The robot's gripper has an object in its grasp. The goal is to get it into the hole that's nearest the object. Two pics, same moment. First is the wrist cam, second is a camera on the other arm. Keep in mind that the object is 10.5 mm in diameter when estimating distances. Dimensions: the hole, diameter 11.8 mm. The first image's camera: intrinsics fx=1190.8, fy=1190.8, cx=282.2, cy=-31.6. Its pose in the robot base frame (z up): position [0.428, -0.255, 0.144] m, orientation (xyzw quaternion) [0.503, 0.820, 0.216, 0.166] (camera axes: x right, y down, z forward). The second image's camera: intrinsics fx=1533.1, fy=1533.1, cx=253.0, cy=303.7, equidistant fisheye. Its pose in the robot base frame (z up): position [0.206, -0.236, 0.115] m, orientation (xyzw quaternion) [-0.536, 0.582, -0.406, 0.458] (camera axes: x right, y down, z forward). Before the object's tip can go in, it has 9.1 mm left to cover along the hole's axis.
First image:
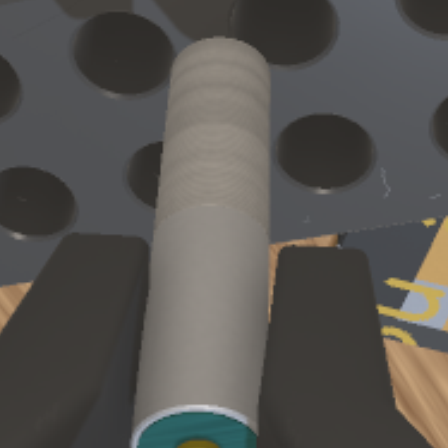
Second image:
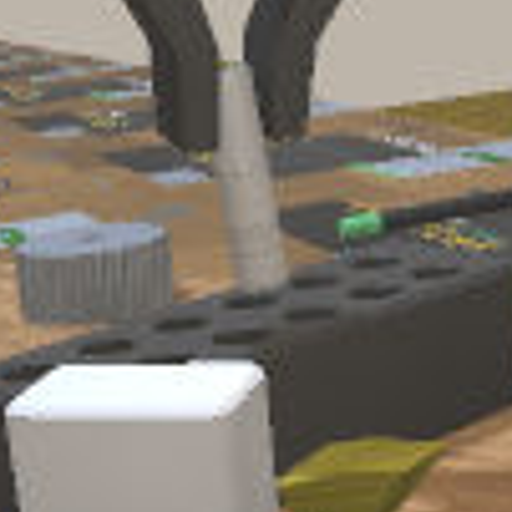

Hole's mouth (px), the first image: [283, 25]
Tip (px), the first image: [220, 73]
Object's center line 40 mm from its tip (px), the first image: [201, 404]
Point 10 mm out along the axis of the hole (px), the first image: [277, 78]
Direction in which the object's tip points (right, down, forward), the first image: [0.00, -0.58, 0.81]
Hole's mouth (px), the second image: [241, 336]
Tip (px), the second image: [263, 285]
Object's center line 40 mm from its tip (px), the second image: [226, 87]
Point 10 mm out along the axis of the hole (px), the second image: [236, 287]
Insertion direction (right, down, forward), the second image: [0.10, 0.96, 0.25]
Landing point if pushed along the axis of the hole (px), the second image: [268, 329]
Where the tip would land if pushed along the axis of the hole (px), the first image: [228, 25]
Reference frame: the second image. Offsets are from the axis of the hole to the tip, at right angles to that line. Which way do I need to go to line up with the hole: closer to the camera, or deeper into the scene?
Closer to the camera.
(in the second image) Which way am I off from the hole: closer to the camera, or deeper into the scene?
Deeper into the scene.
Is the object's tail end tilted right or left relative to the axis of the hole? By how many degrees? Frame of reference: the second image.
Left, 5°
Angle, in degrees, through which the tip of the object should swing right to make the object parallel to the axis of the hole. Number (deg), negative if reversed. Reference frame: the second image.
-5
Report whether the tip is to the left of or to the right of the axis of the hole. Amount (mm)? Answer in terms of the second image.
Right, 5 mm
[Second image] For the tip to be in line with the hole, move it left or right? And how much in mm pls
Left, 5 mm
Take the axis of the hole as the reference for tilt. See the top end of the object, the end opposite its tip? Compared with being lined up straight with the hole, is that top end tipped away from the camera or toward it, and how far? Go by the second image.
Away from the camera, 2 degrees.
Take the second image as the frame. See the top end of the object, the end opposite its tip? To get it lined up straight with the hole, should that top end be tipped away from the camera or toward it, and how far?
Toward the camera, 2 degrees.
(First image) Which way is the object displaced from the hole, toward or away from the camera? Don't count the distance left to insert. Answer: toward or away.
away
